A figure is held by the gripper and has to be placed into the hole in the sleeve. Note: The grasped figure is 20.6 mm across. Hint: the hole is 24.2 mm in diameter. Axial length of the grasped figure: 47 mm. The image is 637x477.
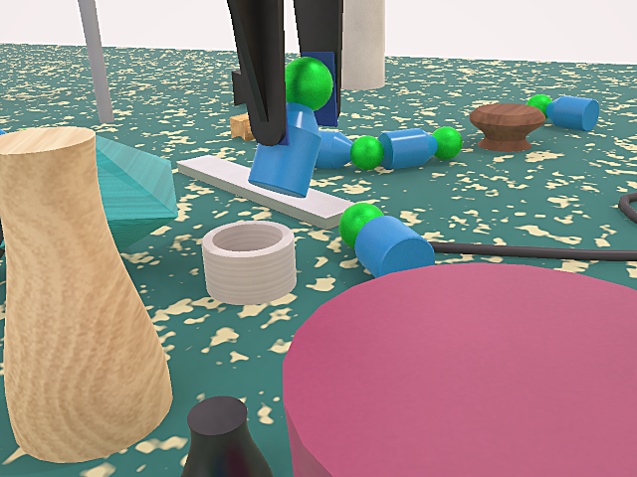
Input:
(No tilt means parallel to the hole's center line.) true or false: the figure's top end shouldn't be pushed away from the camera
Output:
true
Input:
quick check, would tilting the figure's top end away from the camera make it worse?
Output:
yes
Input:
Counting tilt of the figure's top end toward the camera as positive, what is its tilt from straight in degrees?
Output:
-23°
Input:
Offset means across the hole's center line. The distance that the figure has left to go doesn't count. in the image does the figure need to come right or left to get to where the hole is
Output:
left
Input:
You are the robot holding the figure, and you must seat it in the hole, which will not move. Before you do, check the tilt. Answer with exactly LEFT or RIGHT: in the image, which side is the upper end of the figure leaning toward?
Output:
RIGHT
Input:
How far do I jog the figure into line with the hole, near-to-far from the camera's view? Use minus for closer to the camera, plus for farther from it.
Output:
-4.7 mm
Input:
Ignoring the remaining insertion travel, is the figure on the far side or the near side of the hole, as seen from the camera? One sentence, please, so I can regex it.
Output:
It is on the far side.
